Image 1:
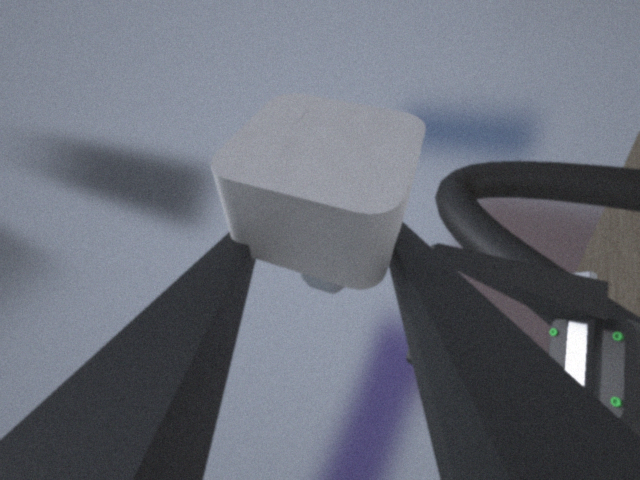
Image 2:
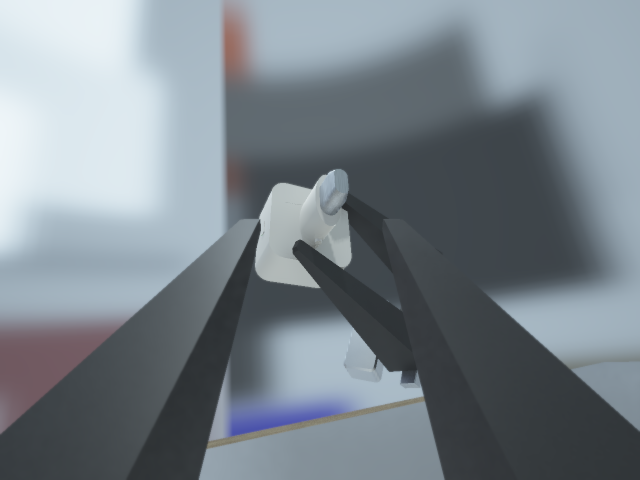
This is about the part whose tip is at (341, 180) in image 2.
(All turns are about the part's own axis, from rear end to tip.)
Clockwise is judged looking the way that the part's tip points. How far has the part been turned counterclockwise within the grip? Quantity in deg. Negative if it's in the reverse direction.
-20.8
